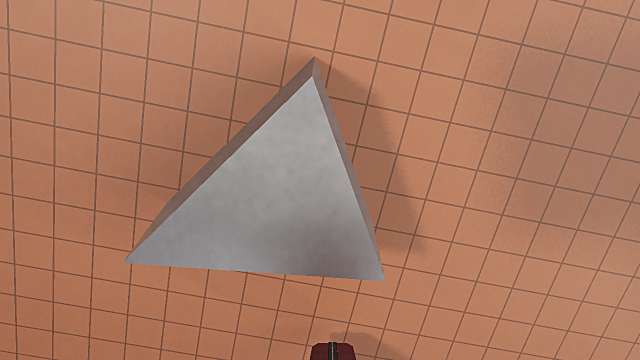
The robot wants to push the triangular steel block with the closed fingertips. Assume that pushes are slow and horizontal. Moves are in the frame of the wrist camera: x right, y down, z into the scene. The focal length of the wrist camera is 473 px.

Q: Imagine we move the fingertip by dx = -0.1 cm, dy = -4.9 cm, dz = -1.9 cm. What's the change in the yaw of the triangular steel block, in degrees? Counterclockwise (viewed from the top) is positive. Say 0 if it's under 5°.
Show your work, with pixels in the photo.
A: The push goes from (332, 349) to (328, 165).
In the photo, it goes mostly up.
The center of mass is at (278, 185). Projected to the push's height, it's at (280, 174).
The push's line passes right of the center of mass.
Pushing up, right of the center of mass, turns it counterclockwise.
Answer: 34
